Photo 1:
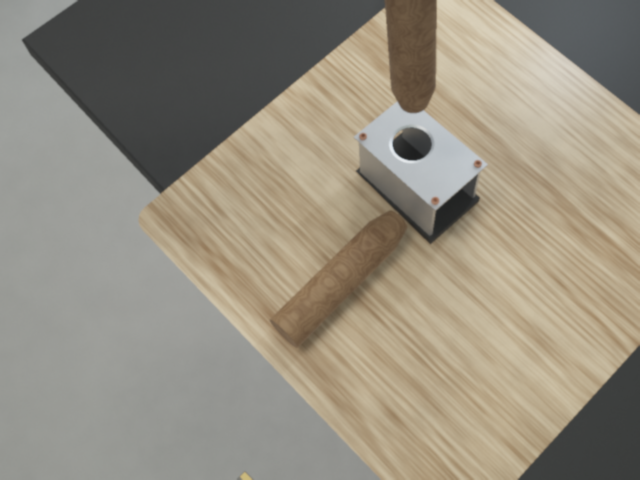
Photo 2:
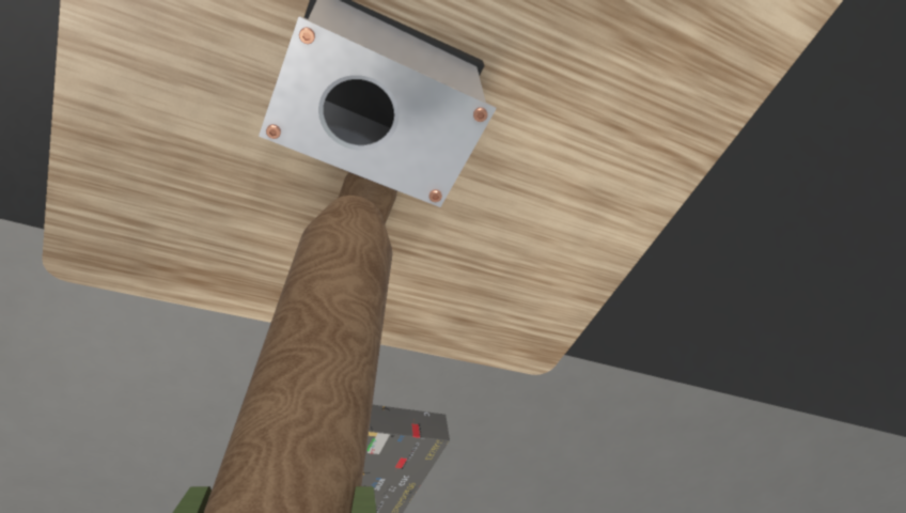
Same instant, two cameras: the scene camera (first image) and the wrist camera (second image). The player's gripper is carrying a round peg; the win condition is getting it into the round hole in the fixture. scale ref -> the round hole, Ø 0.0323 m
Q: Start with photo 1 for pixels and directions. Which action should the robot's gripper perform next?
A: Swing the round peg's rear end 3° to the right, pivoting on its tip. Move the round peg 1 mm to the right and 10 mm away from the viewer. Then slide it straight in.
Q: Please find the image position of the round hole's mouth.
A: (411, 143)
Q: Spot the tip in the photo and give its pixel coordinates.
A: (413, 101)
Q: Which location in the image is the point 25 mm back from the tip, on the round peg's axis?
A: (413, 79)
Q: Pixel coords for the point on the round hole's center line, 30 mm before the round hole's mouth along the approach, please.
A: (413, 123)
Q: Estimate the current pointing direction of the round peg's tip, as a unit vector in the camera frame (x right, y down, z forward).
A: [0.12, 0.44, 0.89]
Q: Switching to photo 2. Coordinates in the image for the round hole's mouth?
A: (358, 114)
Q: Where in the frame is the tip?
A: (353, 221)
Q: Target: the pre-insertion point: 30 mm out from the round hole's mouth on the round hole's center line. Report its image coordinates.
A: (354, 143)
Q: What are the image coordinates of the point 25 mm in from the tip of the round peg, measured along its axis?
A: (343, 262)
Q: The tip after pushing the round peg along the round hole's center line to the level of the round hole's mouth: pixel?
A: (365, 133)
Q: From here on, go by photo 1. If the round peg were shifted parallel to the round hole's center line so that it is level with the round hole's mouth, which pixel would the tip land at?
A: (410, 153)
